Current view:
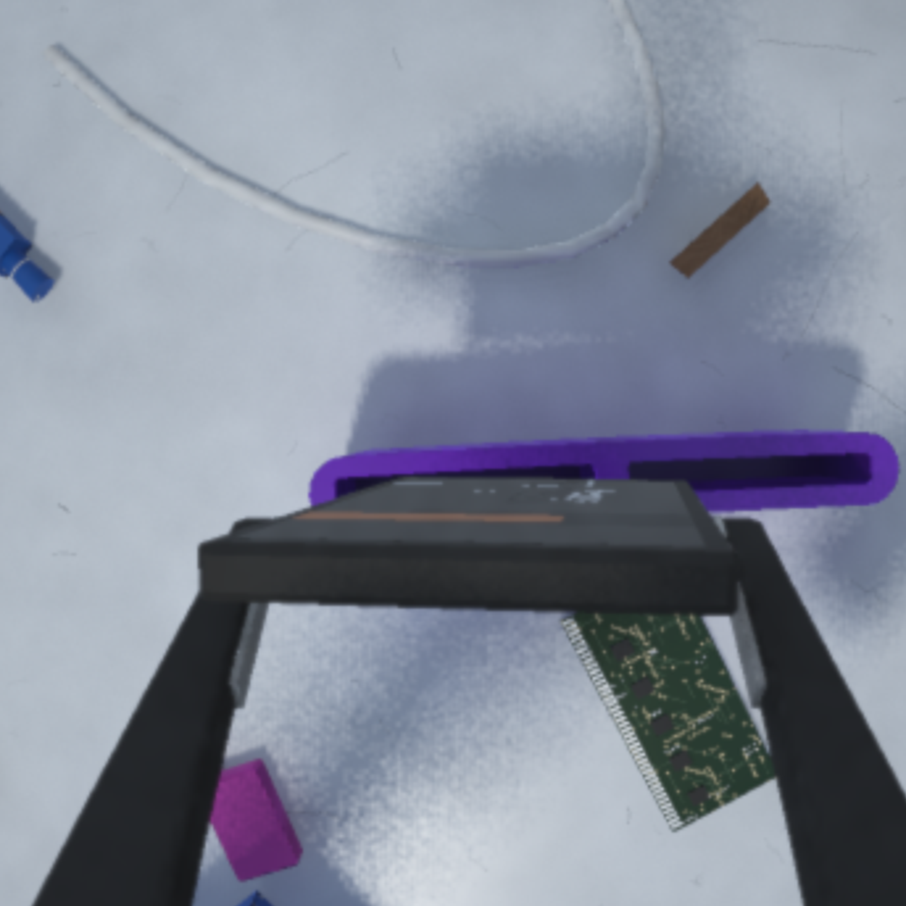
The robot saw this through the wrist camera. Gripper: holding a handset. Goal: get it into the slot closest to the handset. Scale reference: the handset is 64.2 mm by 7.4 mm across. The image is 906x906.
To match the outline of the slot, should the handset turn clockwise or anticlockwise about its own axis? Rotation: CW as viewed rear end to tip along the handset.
anticlockwise

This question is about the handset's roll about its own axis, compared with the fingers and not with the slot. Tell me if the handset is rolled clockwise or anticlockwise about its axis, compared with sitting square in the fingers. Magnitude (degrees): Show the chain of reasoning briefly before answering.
Across its tip, its midline runs from (542, 505) to (542, 483)
Square in the fingers, that would run from (542, 505) to (542, 483)
So it's rolled about 0°
So: 0 degrees

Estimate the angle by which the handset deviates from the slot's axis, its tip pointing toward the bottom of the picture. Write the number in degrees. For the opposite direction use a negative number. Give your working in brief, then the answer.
Tip at (542, 494)
50 mm back along its center line: (515, 520)
If it were straight, that would be at (559, 515)
The difference has a component of 5.2 px toward the bottom of the picture
At about 5.84 px/mm, that's 5.2 / 5.84 = 0.9 mm
Its rear end leans asin(0.9 / 50) = 1° that way, so its tip points toward the top of the picture
So: -1

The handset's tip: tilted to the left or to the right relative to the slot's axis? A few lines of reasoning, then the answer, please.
Tip at (542, 494)
50 mm back along its center line: (515, 520)
If it were straight, that would be at (559, 515)
The difference has a component of 43.3 px to the left
At about 5.85 px/mm, that's 43.3 / 5.85 = 7.4 mm
Its rear end leans asin(7.4 / 50) = 9° that way, so its tip points to the right
So: right

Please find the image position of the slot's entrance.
(465, 486)

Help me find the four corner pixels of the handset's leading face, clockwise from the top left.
(404, 482), (683, 485), (682, 508), (404, 504)

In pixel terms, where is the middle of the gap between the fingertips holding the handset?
(497, 526)

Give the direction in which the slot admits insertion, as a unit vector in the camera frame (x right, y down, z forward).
[-0.01, -0.13, 0.99]

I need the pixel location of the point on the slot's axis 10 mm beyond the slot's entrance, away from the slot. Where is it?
(464, 489)

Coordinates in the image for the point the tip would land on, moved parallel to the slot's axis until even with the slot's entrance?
(535, 486)

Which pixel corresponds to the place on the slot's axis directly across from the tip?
(462, 495)

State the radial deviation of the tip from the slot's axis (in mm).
17.5 mm
